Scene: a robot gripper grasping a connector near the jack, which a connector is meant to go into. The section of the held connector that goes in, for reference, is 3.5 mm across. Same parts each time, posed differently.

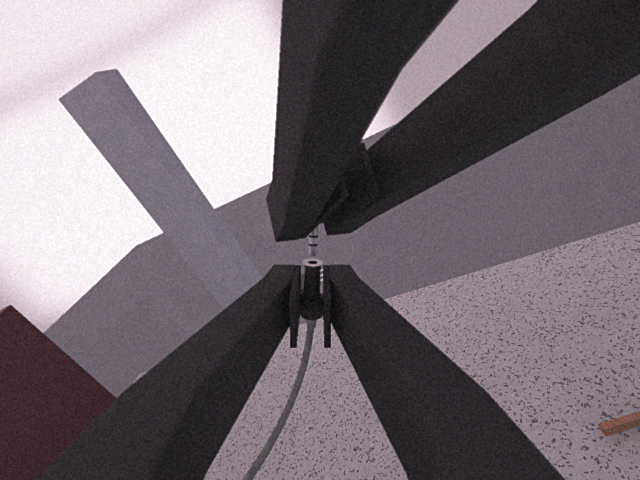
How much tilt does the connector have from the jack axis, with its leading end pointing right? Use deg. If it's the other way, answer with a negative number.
0

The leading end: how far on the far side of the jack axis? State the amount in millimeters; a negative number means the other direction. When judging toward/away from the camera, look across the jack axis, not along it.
0.0

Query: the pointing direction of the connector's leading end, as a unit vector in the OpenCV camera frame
[-0.03, 0.95, 0.31]

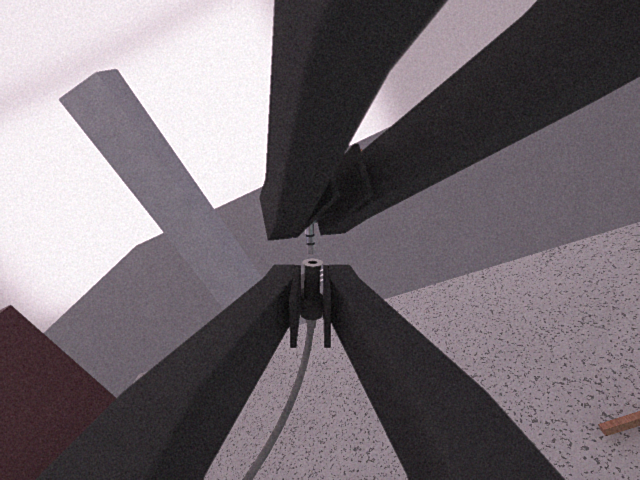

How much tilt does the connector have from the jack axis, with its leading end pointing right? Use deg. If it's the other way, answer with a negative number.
+4

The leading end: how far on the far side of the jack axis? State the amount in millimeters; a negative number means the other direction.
+1.5

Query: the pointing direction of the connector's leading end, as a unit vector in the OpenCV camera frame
[0.05, 0.94, 0.35]

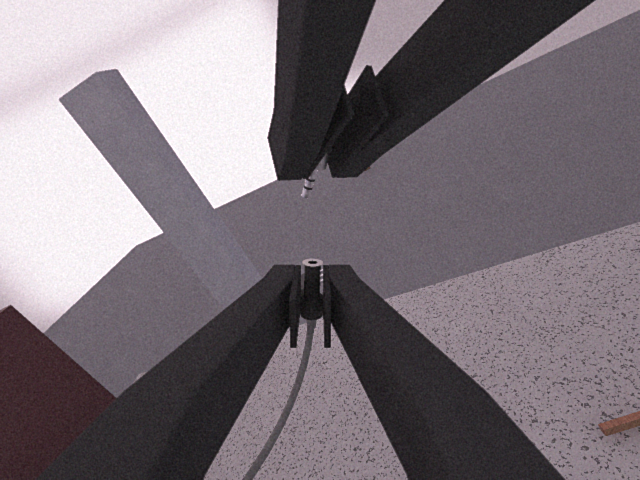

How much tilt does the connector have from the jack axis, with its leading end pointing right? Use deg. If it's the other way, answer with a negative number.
-13

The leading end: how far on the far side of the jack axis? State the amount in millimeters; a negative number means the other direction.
+5.8

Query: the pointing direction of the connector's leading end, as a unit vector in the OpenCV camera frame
[-0.26, 0.80, 0.53]

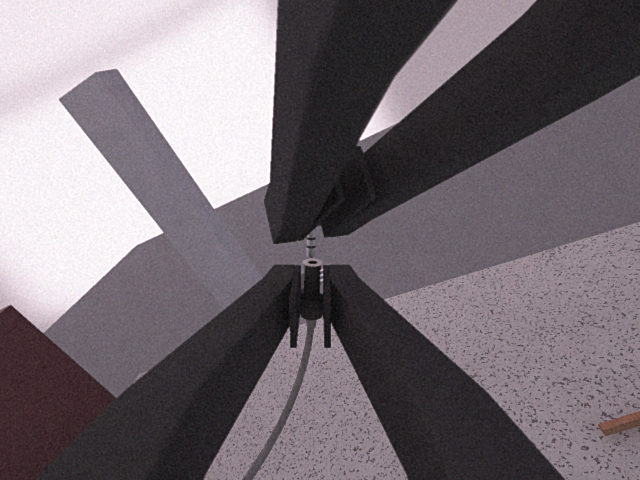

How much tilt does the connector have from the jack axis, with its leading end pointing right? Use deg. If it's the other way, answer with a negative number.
0

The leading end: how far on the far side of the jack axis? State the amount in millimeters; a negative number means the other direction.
+0.7

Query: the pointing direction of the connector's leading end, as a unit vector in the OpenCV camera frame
[-0.02, 0.95, 0.32]

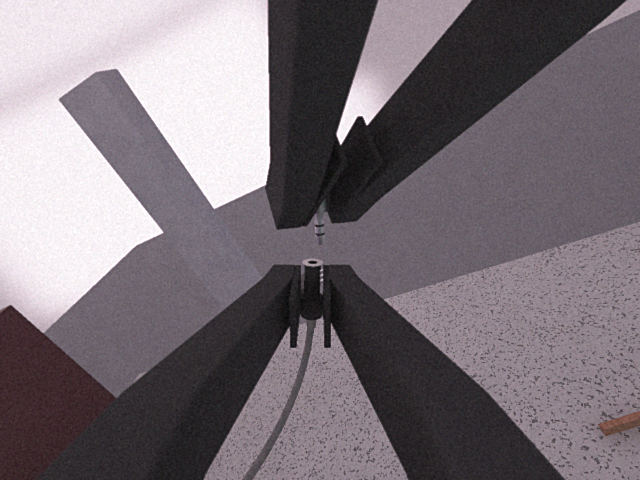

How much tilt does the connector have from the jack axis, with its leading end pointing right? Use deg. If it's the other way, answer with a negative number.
+6

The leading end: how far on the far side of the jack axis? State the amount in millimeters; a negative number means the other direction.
-1.0

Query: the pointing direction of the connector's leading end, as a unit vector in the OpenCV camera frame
[0.07, 0.93, 0.36]

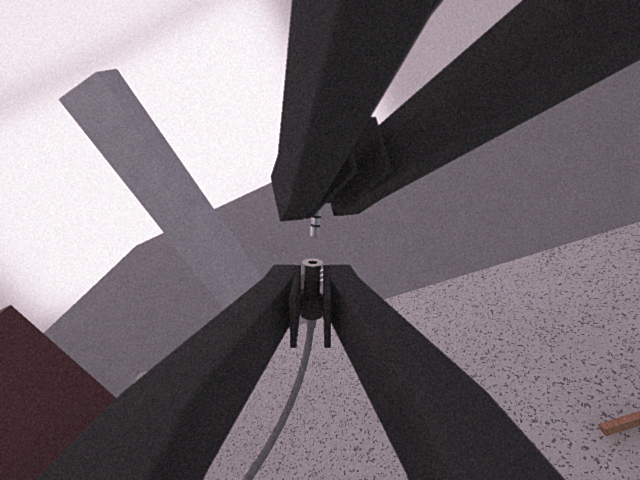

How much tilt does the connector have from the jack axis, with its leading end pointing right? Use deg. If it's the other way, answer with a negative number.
-5

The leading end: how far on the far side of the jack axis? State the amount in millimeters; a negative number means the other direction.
-3.2

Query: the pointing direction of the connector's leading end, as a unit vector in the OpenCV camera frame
[-0.11, 0.96, 0.27]

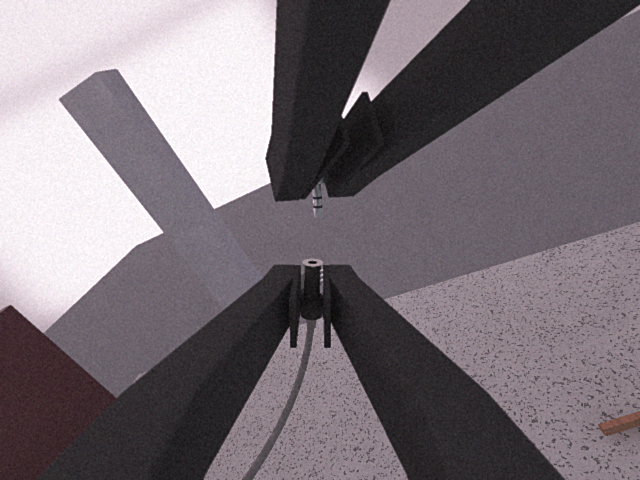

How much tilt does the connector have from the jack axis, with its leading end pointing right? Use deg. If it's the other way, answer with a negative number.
+5

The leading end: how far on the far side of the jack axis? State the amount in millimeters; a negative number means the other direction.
+0.9

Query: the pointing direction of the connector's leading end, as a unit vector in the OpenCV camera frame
[0.06, 0.95, 0.32]

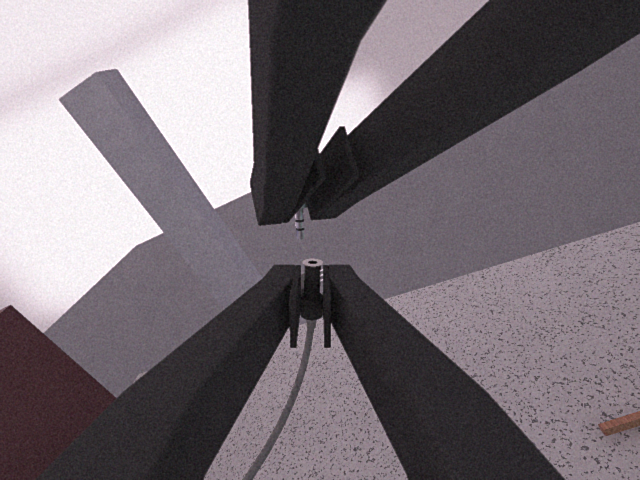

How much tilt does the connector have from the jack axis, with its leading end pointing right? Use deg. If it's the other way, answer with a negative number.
+4

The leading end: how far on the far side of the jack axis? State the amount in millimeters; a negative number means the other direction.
+3.9

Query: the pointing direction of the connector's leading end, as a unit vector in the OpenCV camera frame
[0.04, 0.94, 0.35]
